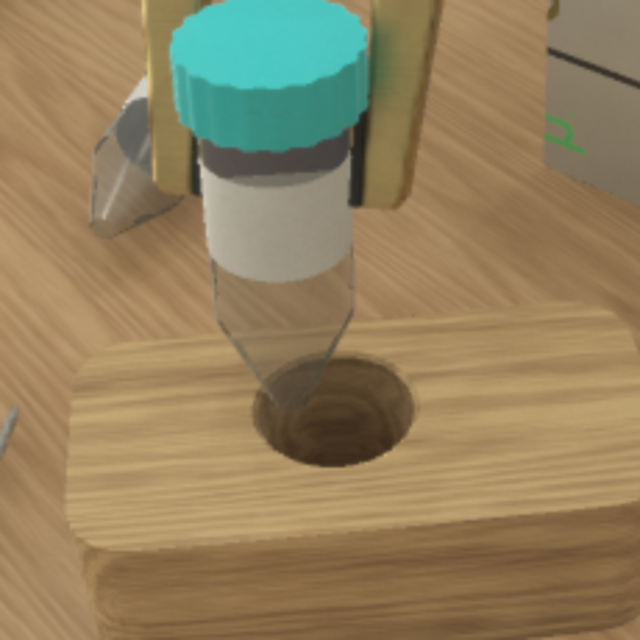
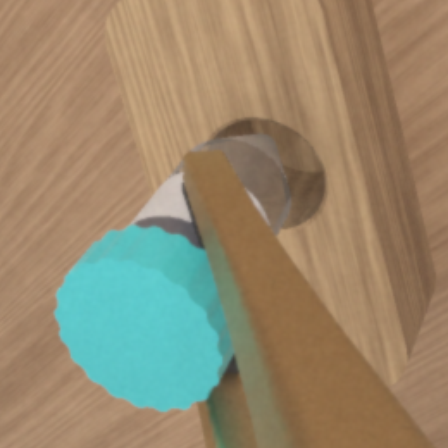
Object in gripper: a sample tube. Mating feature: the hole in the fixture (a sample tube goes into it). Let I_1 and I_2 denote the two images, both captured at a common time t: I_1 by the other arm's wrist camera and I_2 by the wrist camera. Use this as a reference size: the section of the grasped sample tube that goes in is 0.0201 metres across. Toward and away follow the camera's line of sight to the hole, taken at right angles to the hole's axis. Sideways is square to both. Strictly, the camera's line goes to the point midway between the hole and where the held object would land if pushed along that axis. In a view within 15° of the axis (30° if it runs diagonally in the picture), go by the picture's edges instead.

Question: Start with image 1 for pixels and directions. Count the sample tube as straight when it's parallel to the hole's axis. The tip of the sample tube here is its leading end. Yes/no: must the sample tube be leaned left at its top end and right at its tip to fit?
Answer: yes

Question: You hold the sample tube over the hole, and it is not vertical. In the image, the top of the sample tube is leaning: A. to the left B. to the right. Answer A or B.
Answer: B

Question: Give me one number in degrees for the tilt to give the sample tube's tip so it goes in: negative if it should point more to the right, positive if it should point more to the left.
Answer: -2°

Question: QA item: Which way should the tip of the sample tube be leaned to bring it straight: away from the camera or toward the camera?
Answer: The tip should be leaned 2° away from the camera.

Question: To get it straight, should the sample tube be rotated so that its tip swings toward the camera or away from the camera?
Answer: Away from the camera

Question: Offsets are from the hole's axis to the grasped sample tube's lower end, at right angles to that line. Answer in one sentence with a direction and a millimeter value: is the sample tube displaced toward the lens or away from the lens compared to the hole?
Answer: It is displaced 2 mm away from the lens.

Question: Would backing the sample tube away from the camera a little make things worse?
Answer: Yes

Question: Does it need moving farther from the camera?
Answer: No.

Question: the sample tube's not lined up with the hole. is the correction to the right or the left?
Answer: to the right

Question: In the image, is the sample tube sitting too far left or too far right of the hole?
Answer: Left

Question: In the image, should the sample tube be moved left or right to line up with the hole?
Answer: Right
